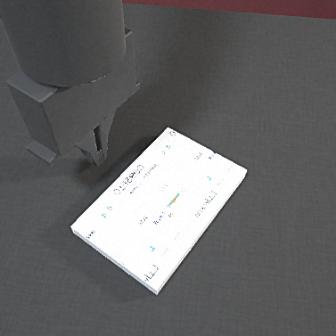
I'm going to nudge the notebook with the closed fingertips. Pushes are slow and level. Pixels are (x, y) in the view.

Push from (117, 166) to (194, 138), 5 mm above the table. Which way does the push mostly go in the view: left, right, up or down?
right

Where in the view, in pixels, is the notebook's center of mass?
(163, 200)

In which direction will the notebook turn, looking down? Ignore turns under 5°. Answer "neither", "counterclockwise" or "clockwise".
clockwise
